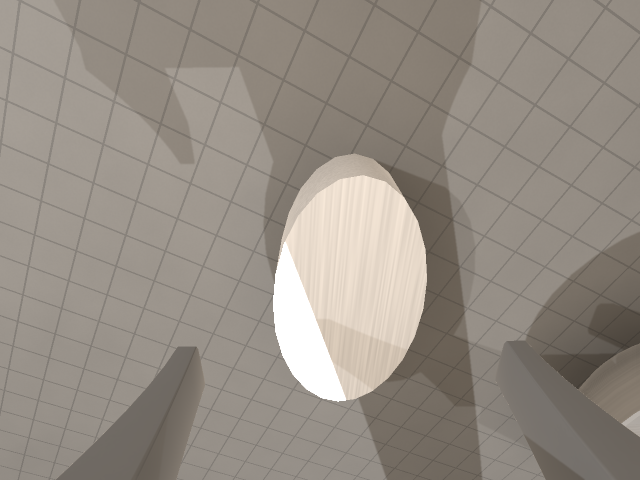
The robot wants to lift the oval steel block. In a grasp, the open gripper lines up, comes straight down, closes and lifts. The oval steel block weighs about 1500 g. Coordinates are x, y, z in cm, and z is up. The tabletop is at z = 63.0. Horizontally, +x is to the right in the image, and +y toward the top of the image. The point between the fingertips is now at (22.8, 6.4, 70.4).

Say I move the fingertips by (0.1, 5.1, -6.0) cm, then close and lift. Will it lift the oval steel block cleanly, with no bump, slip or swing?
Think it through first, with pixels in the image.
Open fingertips: (225, 158) and (464, 155)
Their height above the table: 1.4 cm
Way in: clear.
The fingers overlap it by 1.8 cm from their tips.
They meet a corner or a slope.
That's too steep for friction to hold.
Answer: No
